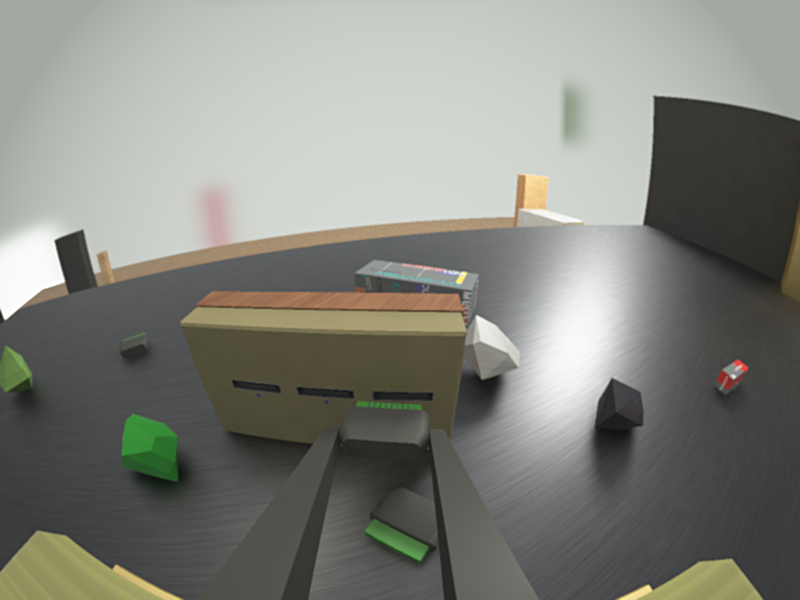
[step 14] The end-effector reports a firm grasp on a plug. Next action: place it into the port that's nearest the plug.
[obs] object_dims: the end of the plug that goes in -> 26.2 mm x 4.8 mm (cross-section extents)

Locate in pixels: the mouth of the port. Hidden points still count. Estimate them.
(403, 396)
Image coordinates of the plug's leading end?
(389, 407)
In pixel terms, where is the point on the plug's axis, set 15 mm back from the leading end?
(385, 429)
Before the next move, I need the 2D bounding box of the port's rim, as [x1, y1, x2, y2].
[372, 391, 433, 400]
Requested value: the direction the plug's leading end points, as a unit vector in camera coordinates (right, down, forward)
[0.07, -0.24, 0.97]
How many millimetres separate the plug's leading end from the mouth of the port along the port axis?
10.3 mm
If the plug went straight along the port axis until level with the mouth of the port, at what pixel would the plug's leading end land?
(390, 391)
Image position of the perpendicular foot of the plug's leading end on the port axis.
(402, 412)
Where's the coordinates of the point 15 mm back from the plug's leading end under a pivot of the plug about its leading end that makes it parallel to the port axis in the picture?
(387, 435)
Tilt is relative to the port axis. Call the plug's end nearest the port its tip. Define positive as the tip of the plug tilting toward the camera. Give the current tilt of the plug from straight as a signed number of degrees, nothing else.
-11
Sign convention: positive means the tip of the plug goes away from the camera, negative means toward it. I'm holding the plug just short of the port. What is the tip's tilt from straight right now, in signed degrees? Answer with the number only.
11
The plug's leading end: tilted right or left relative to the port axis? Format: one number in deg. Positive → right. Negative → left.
3
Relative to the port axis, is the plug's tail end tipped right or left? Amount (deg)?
3° left
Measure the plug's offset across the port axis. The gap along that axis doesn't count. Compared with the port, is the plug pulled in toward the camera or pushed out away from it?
Pulled in
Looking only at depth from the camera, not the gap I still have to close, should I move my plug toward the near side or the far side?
Toward the far side.
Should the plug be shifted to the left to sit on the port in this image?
No
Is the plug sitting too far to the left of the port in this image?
Yes
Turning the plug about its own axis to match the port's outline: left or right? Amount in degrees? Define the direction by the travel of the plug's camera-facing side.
0°
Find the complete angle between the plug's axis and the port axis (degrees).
12
